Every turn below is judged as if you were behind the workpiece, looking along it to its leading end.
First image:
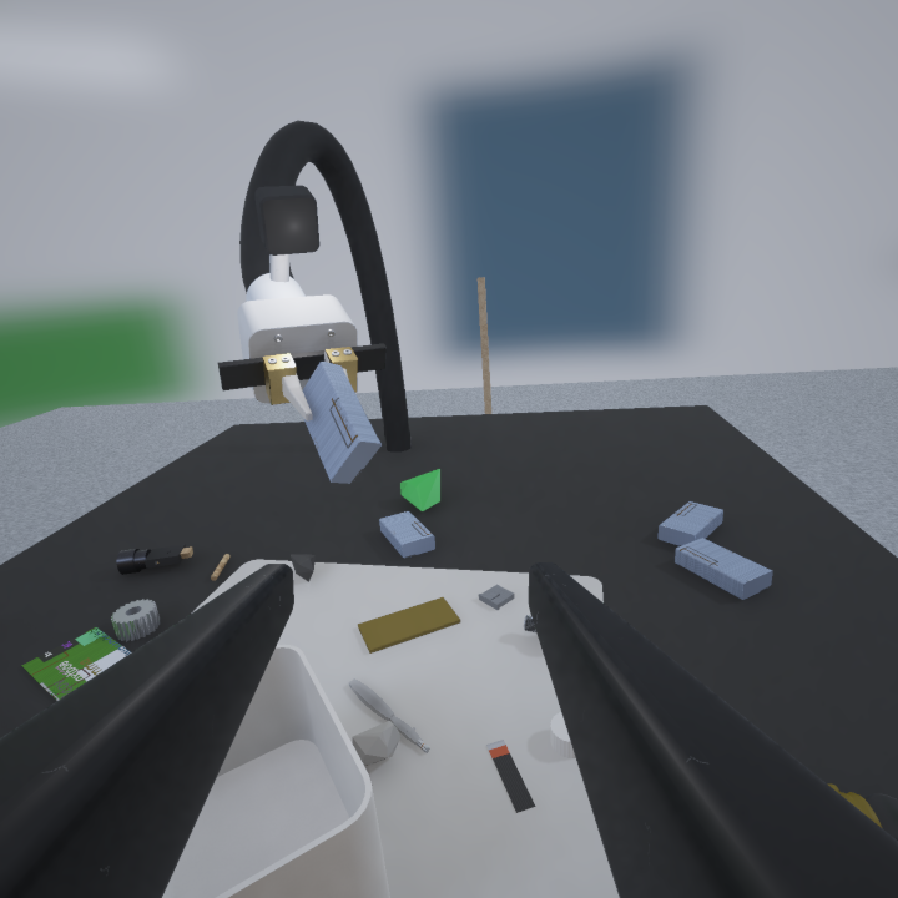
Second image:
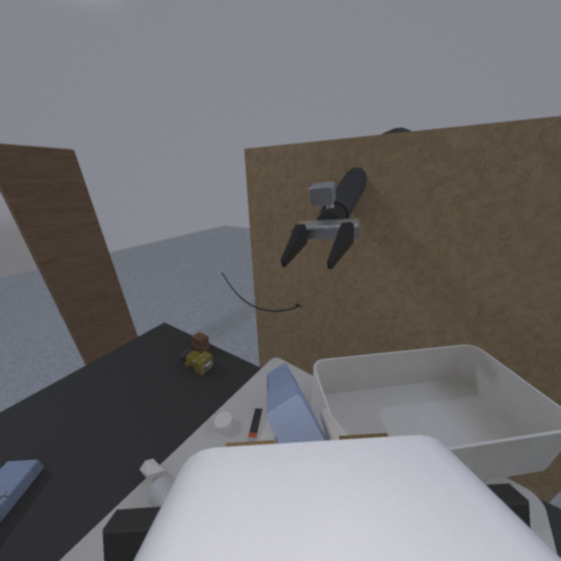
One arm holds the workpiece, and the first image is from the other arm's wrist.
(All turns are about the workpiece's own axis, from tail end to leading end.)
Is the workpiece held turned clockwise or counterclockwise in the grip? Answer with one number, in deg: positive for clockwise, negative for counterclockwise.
-27

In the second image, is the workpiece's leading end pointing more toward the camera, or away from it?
Away

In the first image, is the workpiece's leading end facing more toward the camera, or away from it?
Toward

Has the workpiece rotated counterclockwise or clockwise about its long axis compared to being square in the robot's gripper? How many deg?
27° counterclockwise
